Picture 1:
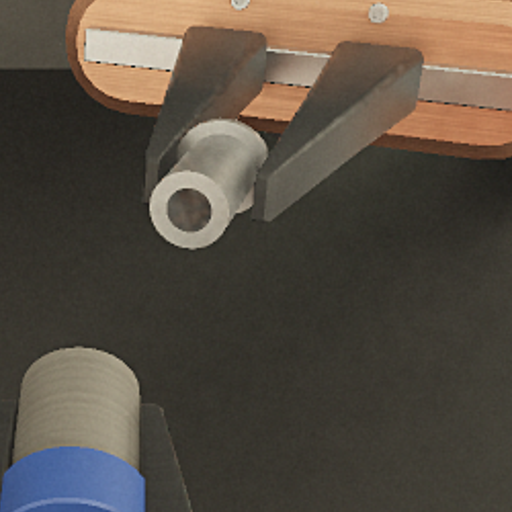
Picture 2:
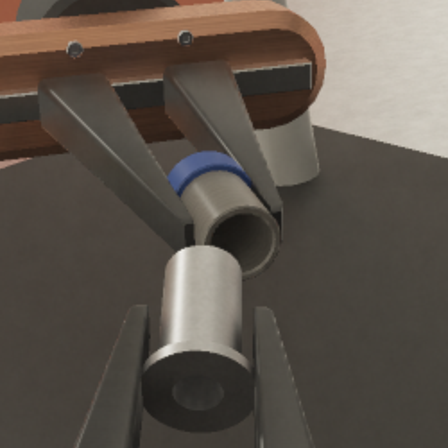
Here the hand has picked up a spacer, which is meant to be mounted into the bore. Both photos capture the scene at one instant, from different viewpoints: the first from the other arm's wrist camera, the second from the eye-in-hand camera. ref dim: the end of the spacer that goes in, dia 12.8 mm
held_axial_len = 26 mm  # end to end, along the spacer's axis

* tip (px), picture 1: x=188, y=210
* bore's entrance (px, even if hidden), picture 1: x=80, y=391
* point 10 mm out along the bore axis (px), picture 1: x=83, y=345
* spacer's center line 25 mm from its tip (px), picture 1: x=222, y=167
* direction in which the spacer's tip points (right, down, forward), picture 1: [-0.32, 0.34, -0.88]
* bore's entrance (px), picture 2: x=242, y=244
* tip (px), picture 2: x=203, y=275
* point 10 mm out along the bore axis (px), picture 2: x=257, y=266
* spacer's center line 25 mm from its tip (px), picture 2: x=198, y=387
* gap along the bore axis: 0.0309 m
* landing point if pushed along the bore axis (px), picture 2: x=162, y=205
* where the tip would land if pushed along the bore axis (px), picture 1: x=197, y=334
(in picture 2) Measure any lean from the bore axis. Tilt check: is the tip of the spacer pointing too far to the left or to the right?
right
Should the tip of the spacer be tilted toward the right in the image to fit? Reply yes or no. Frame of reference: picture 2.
no
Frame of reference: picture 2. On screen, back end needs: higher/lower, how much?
Higher, 14°
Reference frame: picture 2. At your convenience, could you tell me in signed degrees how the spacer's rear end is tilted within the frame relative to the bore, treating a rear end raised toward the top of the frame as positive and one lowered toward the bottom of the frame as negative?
-14°
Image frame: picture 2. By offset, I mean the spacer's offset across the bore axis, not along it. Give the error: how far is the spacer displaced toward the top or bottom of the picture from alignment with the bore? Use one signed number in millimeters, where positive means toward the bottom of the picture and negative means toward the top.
-10.2 mm
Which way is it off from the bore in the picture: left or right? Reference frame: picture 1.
Right
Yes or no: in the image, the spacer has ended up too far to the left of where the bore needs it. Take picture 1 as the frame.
No
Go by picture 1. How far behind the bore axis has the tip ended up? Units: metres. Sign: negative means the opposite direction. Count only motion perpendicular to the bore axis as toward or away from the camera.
-0.0104
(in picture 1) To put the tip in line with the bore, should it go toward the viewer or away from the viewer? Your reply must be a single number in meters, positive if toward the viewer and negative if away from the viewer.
-0.0104
